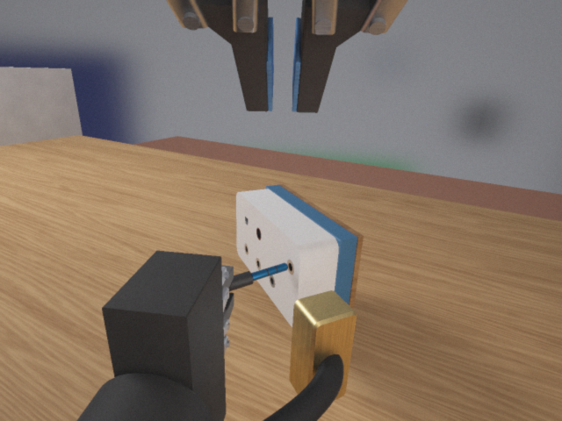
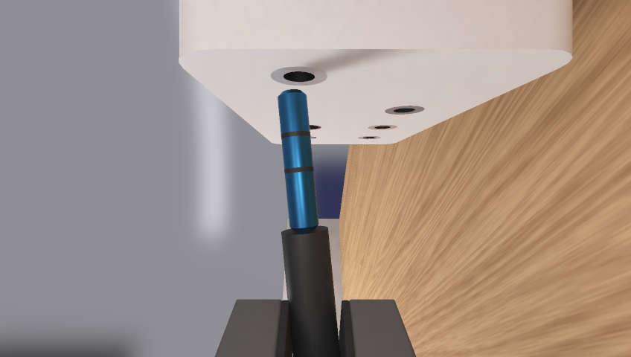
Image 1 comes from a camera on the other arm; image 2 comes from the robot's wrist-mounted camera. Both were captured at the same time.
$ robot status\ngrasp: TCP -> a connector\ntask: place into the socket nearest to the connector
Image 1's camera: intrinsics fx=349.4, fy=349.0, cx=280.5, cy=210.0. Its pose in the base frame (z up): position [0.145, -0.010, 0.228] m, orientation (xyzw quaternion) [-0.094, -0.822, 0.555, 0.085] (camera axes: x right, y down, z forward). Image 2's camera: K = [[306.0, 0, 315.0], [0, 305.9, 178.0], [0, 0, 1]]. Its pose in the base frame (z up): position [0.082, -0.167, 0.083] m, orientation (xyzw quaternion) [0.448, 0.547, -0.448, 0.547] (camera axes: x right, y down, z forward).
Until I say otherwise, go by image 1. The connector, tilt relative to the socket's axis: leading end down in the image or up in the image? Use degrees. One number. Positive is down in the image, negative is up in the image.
-5
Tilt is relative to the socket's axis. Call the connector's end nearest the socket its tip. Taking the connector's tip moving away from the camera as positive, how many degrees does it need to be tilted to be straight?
3°
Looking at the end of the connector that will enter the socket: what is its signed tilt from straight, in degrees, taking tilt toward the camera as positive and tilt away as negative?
3°
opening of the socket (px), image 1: (290, 267)
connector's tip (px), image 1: (286, 266)
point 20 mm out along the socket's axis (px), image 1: (267, 272)
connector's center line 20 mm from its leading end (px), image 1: (263, 273)
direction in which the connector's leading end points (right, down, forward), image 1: [0.90, -0.22, 0.38]
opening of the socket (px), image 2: (299, 76)
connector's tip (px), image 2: (291, 92)
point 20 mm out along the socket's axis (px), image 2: (299, 168)
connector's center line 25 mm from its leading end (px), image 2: (302, 206)
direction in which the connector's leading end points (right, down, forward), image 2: [-0.09, -1.00, 0.00]
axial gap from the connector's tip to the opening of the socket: 3.4 mm
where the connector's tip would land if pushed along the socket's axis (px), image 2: (291, 76)
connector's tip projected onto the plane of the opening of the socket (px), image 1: (290, 265)
